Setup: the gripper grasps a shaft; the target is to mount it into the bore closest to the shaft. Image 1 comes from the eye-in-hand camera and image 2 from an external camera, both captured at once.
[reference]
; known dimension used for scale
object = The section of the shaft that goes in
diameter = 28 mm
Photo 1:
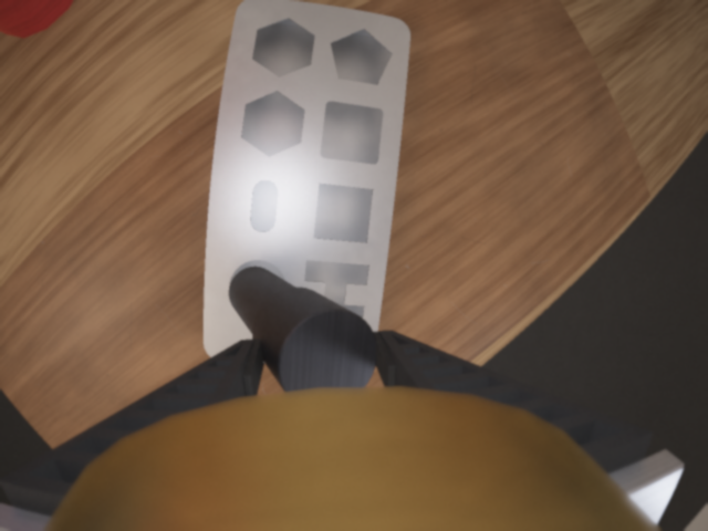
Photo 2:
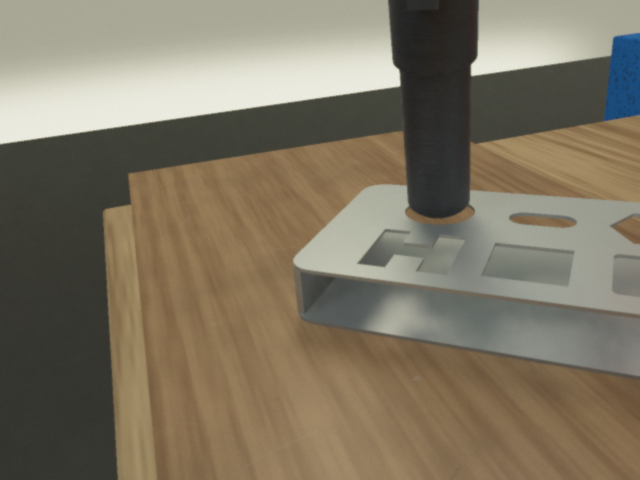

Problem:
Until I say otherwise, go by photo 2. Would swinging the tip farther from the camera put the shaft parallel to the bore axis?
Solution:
no

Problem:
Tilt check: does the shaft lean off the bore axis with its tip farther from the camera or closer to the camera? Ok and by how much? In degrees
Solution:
farther, 15°

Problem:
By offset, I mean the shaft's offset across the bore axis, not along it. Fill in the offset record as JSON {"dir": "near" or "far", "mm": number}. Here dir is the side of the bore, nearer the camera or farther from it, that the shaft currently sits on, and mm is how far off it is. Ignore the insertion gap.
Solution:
{"dir": "far", "mm": 2}

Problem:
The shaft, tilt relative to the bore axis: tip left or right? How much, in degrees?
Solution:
right, 1°

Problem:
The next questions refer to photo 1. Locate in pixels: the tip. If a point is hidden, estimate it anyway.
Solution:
[253, 291]

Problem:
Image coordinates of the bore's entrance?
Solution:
[257, 288]

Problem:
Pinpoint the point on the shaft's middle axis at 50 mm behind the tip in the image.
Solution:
[279, 315]

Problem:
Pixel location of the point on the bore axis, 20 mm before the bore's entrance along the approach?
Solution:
[256, 297]

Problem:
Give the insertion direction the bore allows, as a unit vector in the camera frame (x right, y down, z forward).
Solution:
[-0.18, -0.20, 0.96]

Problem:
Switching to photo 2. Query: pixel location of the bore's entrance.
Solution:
[439, 211]

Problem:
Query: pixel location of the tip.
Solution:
[438, 202]

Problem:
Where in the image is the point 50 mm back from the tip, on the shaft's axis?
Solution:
[435, 104]

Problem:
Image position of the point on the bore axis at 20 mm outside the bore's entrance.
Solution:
[439, 169]

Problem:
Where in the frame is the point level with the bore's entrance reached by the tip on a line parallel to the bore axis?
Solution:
[438, 209]

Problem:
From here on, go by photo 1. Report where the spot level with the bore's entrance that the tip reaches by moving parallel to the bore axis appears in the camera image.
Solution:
[253, 290]
